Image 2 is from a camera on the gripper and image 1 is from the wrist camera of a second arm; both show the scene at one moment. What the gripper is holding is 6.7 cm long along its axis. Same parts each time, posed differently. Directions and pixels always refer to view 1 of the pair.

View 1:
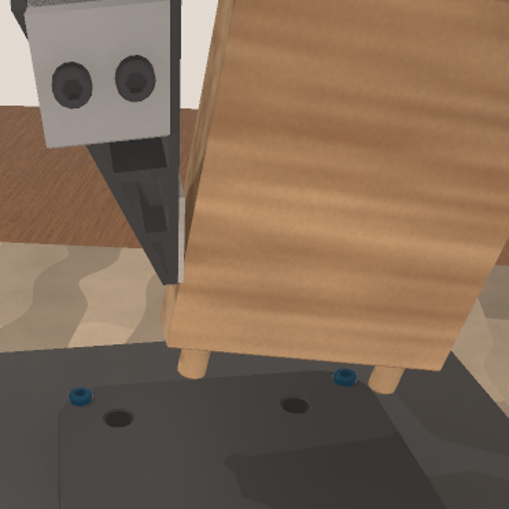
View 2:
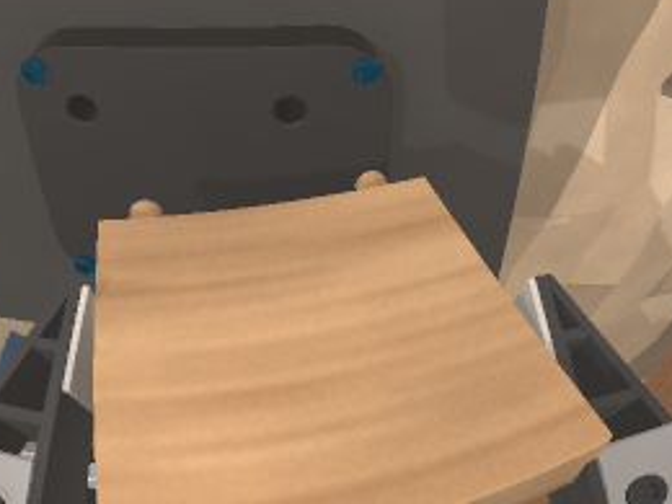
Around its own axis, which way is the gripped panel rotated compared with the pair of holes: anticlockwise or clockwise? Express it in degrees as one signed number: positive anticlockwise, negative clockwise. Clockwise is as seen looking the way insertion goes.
0
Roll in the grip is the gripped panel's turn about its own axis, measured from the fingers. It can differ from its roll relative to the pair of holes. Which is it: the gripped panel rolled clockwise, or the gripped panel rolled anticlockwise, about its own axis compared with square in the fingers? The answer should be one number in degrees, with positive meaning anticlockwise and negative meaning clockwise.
0
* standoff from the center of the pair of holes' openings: 13.7 mm

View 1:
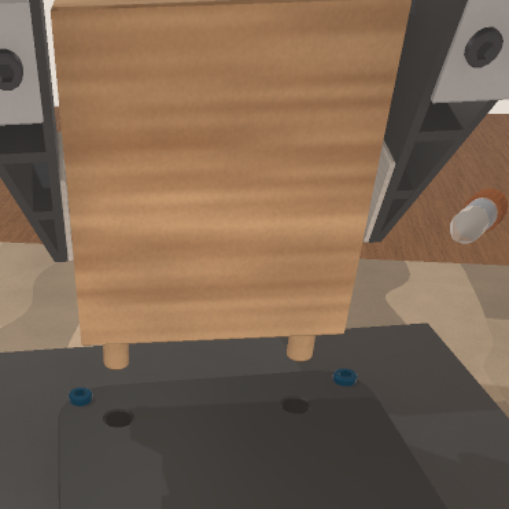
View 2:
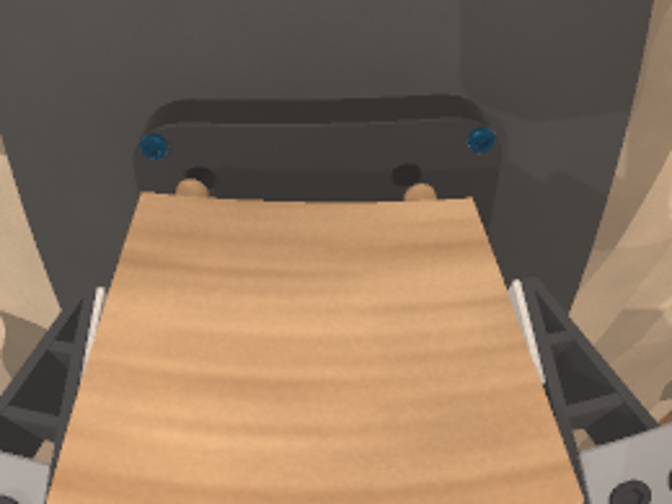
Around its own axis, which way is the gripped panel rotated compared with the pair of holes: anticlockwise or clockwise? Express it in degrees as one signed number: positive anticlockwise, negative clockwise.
-3
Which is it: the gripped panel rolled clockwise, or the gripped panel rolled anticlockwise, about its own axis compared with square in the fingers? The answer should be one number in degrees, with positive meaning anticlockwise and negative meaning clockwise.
-3
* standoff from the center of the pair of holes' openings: 10.4 mm

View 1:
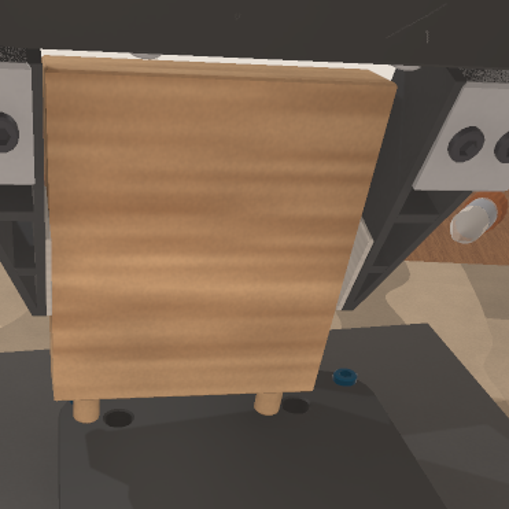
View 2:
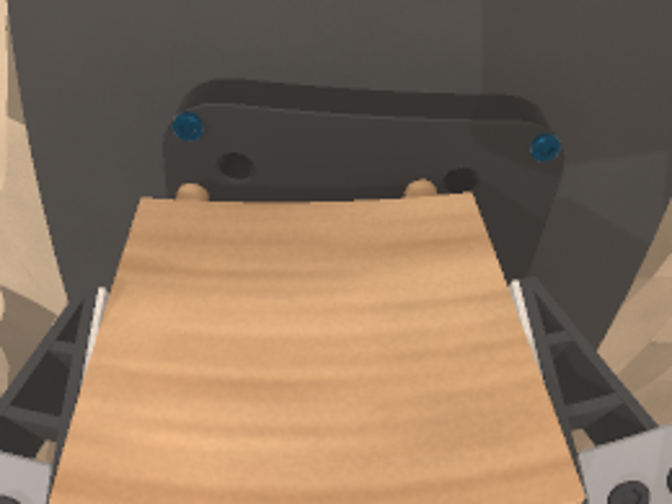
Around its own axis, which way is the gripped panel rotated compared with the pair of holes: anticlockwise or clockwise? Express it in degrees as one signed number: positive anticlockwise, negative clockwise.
4
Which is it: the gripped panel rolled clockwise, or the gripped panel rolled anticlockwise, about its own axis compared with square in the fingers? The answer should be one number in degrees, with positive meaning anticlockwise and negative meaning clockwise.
0
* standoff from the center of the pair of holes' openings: 2.2 mm

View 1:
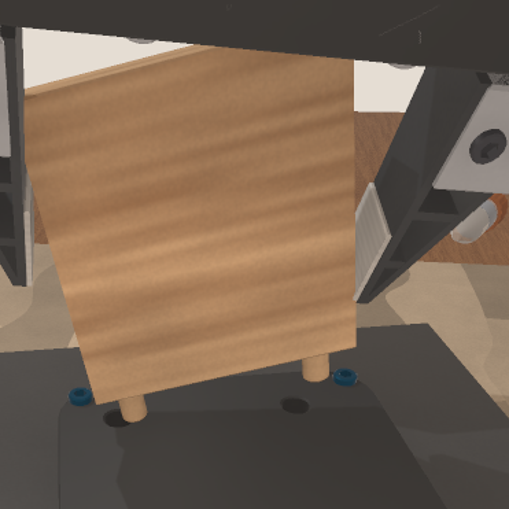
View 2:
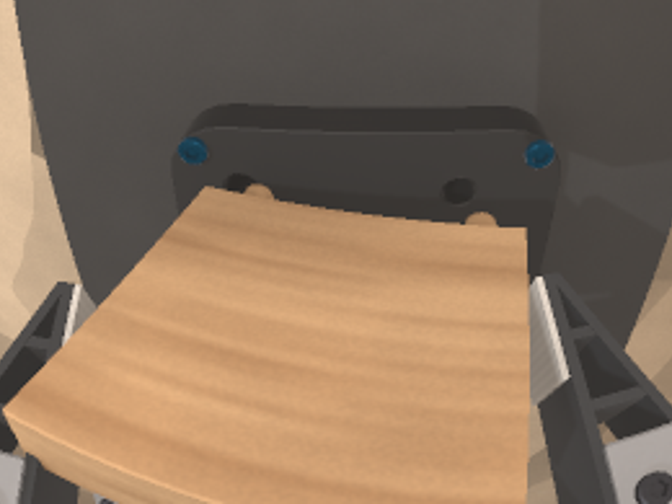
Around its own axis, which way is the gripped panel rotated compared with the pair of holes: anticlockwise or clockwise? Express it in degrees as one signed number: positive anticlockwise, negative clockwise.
-1
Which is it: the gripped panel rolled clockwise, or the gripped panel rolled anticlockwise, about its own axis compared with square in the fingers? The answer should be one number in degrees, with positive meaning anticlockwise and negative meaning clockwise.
-1
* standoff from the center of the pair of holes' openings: 4.3 mm

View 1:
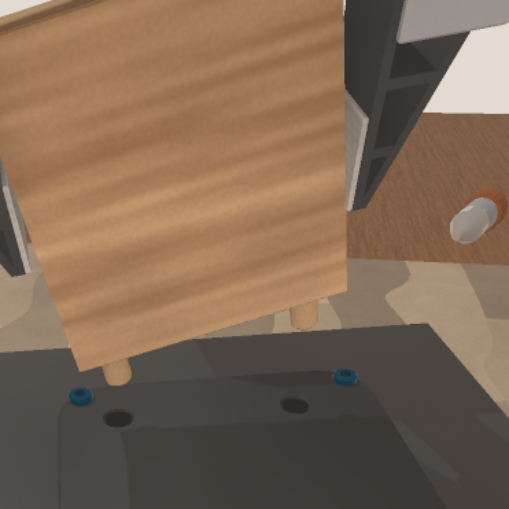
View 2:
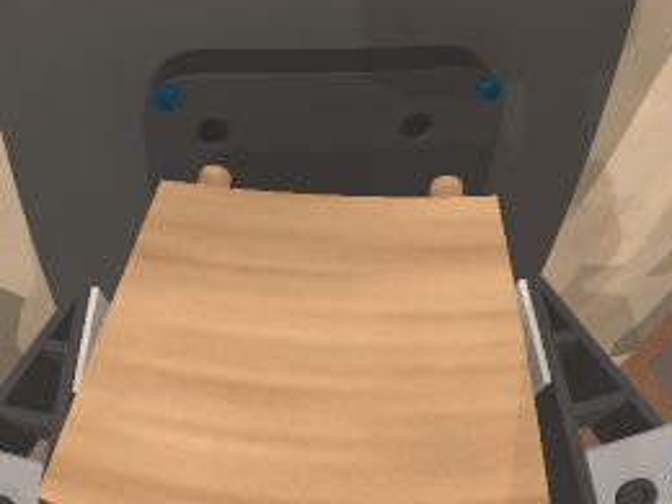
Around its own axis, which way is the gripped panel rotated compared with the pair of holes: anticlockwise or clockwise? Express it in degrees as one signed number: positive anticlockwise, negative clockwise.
4
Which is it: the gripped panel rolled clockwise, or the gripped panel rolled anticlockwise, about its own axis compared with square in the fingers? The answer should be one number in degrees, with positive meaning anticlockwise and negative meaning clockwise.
0
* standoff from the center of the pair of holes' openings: 15.5 mm

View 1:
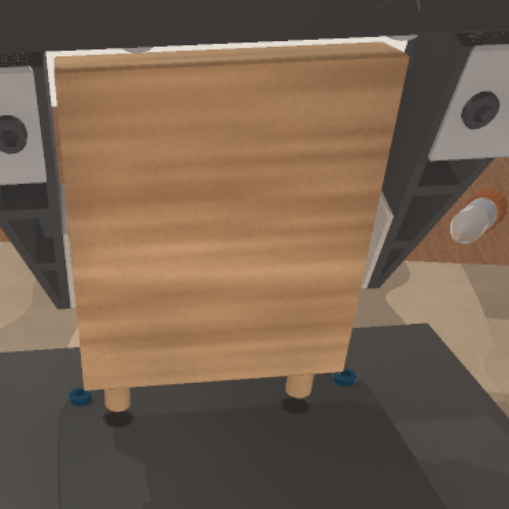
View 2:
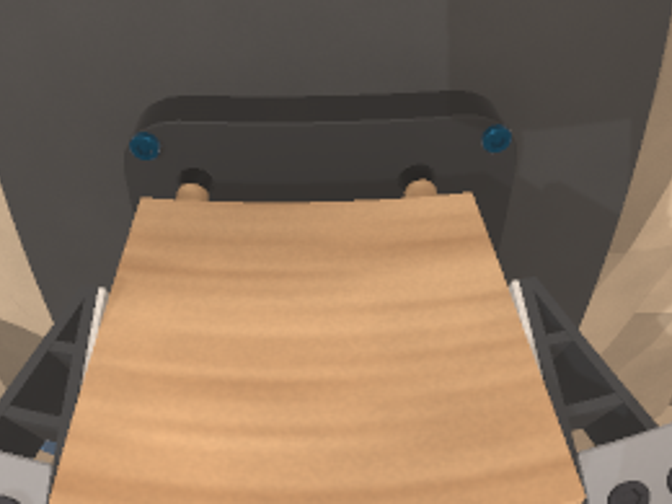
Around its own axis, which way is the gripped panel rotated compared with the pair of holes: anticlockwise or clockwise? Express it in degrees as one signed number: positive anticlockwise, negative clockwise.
0
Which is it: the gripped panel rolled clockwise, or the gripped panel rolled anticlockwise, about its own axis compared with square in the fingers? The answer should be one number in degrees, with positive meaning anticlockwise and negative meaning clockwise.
0
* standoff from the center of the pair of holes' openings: 3.3 mm
